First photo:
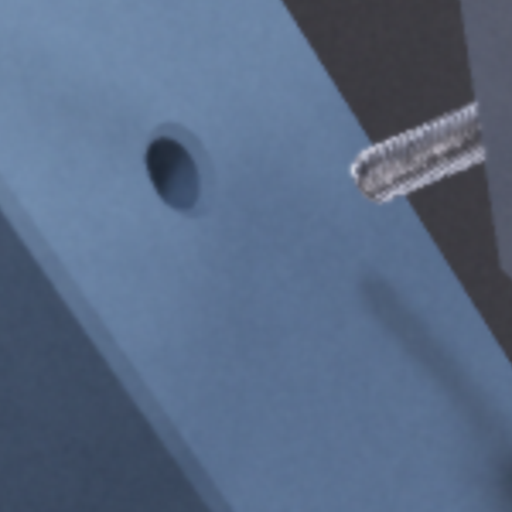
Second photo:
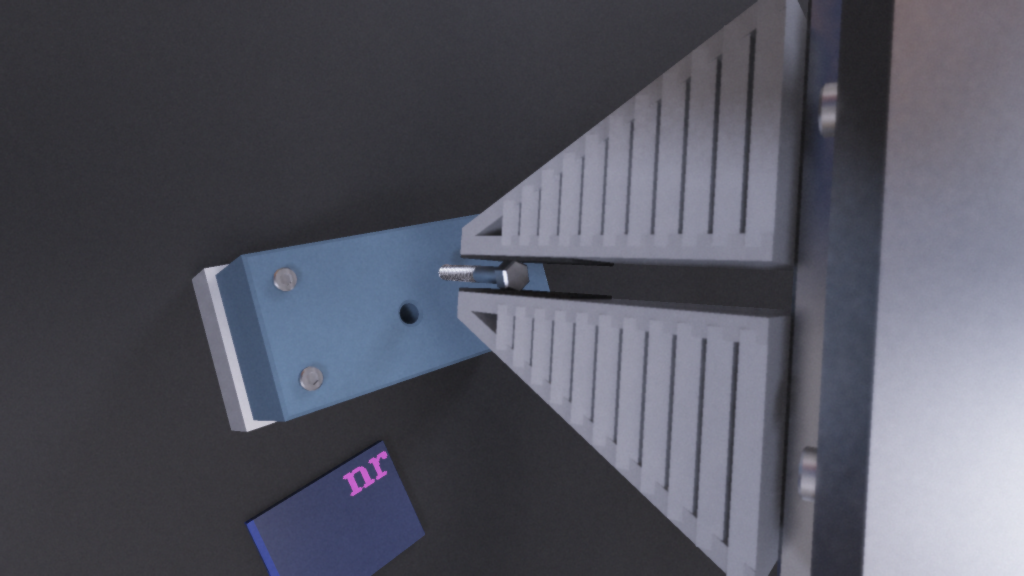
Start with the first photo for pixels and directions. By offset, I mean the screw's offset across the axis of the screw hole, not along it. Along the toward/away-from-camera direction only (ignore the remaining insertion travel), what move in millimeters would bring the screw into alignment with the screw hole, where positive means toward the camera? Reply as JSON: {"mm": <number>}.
{"mm": 7.1}

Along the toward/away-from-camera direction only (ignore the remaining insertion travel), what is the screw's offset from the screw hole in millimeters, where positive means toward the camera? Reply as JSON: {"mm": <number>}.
{"mm": -7.1}

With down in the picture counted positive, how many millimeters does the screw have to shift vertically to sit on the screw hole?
-4.3 mm

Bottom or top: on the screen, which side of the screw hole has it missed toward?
bottom

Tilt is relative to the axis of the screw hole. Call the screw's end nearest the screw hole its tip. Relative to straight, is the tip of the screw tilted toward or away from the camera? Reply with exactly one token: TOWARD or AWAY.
AWAY
